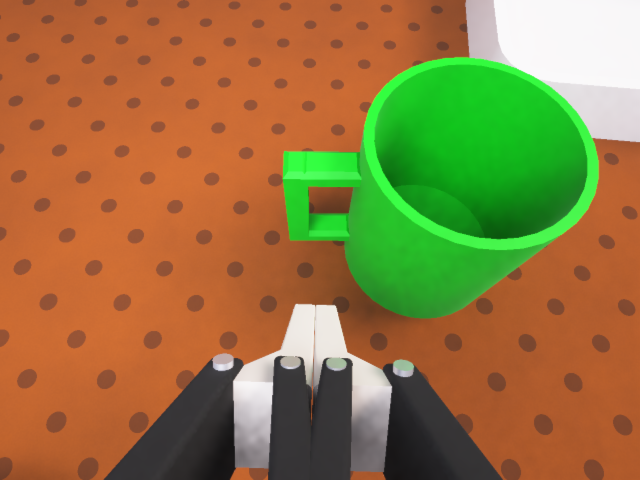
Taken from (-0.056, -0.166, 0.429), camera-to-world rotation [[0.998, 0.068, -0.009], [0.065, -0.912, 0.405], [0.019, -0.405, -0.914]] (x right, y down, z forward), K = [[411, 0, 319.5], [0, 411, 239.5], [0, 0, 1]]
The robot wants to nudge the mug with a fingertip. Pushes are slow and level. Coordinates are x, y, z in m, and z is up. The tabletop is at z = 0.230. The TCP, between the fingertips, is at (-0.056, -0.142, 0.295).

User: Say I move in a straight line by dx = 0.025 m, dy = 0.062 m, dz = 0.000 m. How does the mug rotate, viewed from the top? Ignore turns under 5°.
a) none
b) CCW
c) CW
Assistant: c

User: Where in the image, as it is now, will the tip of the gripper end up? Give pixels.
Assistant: (389, 179)

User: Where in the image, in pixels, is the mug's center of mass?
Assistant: (423, 212)
